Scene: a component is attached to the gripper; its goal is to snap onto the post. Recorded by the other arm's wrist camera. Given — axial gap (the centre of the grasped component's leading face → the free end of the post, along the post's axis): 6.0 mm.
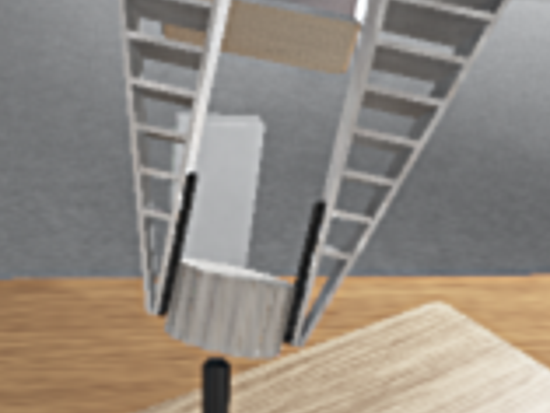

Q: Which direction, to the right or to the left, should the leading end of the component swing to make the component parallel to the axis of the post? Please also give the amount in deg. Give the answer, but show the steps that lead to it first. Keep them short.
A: Leading end at (221, 342)
20 mm back along its center line: (237, 275)
If it were straight, that would be at (222, 274)
The difference has a component of 14.1 px to the right
At about 3.47 px/mm, that's 14.1 / 3.47 = 4.1 mm
Its tail end leans asin(4.1 / 20) = 12° that way, so its leading end points to the left
Answer: Right, 12°

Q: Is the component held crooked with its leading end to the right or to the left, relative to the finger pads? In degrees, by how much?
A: 0°
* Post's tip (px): (216, 359)
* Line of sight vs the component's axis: 80°
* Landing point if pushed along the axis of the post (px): (221, 361)
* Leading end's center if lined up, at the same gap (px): (216, 339)
